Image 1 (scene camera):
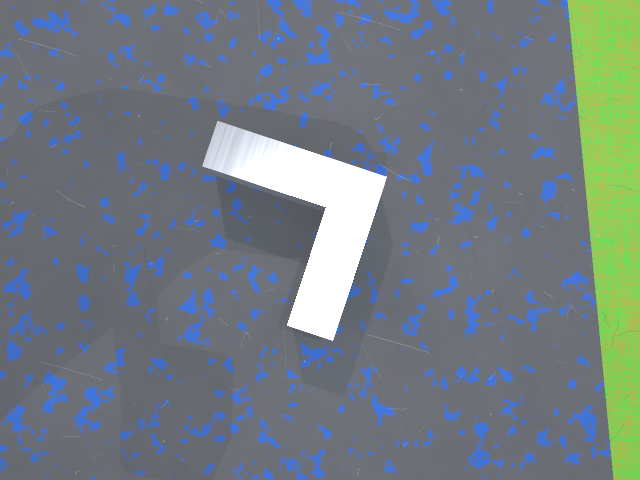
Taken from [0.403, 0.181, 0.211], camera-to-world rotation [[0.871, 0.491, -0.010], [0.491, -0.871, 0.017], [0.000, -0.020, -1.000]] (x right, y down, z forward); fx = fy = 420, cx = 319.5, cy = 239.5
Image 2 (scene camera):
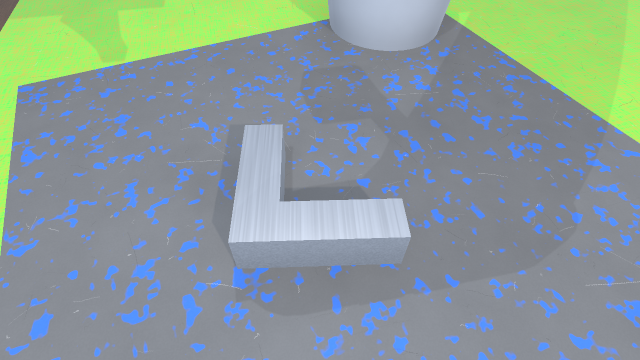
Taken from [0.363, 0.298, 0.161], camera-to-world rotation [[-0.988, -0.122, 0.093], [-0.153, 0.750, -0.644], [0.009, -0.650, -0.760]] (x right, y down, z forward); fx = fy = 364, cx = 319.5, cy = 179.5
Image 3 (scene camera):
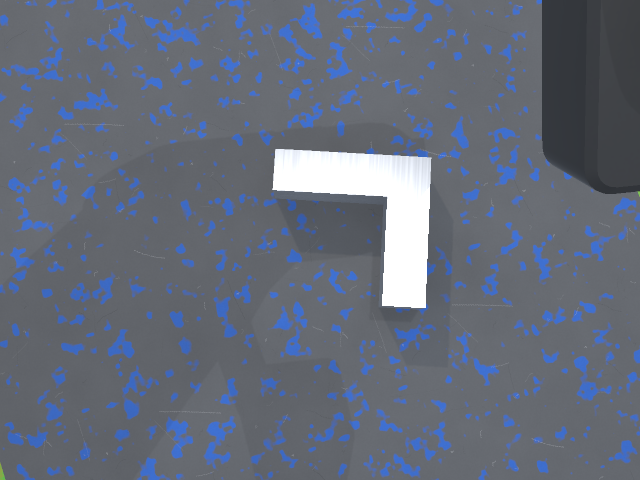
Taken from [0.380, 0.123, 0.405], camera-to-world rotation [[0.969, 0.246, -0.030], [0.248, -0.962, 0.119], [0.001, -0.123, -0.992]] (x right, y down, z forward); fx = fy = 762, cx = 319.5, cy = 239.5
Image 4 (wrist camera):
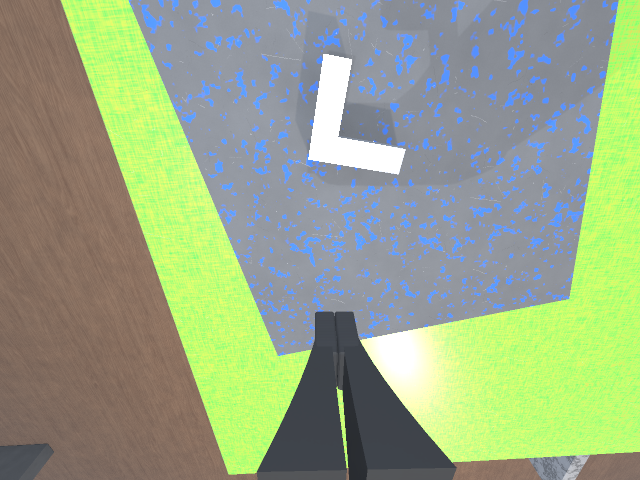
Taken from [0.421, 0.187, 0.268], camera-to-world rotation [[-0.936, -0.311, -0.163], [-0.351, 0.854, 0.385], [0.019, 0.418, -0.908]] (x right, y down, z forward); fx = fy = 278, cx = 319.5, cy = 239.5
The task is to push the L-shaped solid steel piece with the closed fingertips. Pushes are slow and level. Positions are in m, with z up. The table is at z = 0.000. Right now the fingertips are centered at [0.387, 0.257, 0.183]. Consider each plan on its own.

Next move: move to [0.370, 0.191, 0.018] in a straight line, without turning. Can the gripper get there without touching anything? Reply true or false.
false

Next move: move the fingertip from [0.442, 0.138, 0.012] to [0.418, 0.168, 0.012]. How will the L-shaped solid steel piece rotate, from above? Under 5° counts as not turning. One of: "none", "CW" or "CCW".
CW

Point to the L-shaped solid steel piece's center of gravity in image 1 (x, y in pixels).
[309, 215]

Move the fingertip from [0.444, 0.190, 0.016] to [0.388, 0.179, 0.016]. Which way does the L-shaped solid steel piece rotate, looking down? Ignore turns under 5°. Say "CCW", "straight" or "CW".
CW

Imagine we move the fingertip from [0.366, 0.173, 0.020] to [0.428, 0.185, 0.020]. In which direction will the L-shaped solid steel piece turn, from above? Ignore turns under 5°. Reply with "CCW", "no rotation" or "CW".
CCW

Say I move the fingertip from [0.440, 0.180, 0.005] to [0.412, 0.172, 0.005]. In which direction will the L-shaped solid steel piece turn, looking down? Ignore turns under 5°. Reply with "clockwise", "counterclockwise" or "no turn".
clockwise

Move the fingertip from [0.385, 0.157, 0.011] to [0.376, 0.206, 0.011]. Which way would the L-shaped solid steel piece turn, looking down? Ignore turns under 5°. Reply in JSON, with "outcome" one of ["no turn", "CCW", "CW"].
{"outcome": "CW"}

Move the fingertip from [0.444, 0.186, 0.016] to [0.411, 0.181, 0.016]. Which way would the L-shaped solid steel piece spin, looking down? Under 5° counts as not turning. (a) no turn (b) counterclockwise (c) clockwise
c

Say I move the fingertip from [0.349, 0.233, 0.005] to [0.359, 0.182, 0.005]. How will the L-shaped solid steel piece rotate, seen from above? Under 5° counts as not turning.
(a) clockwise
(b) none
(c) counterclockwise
c

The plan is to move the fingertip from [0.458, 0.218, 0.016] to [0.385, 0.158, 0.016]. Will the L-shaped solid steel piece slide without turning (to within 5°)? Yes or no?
No

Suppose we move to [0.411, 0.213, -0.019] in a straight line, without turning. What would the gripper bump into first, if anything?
The L-shaped solid steel piece

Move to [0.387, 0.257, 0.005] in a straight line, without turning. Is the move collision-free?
Yes
